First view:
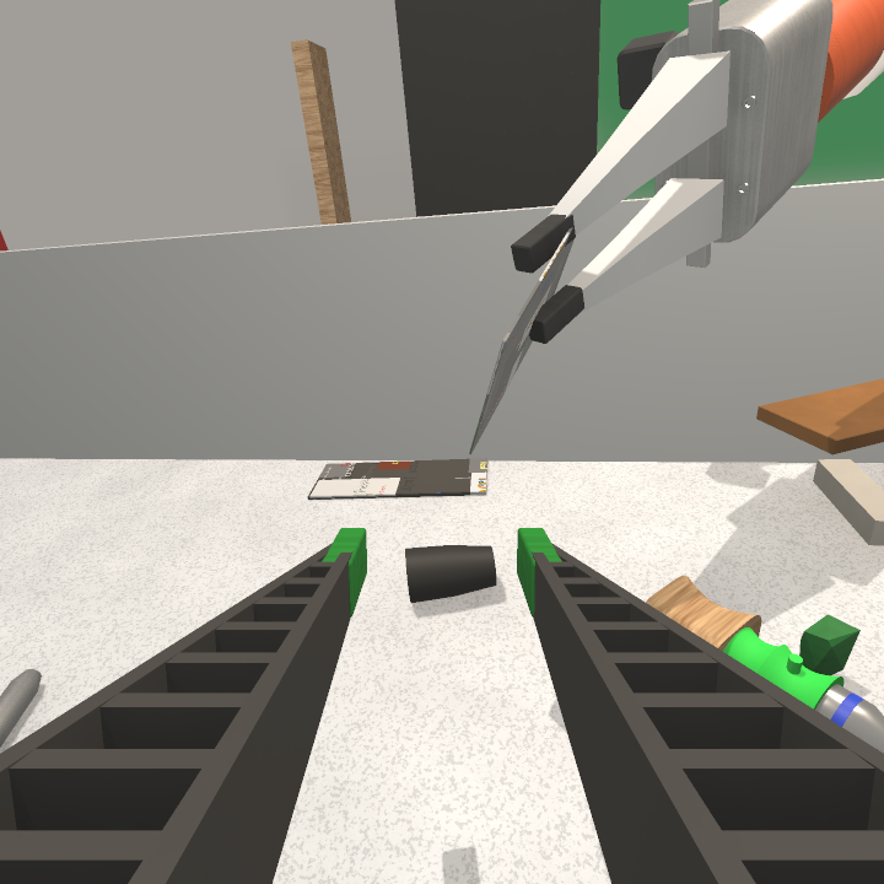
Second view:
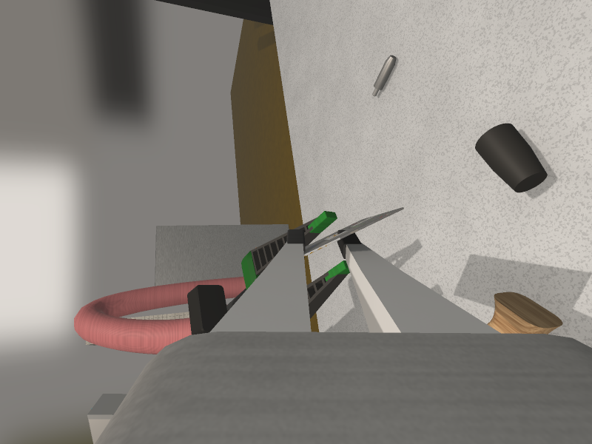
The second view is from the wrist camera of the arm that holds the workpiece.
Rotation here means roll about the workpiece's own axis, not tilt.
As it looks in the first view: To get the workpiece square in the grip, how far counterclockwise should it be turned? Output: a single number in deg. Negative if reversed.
+26
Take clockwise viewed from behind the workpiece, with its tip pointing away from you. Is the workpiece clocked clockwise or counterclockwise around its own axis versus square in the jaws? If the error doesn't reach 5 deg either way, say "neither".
counterclockwise
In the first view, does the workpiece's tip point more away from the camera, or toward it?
toward
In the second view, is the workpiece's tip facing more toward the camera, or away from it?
away
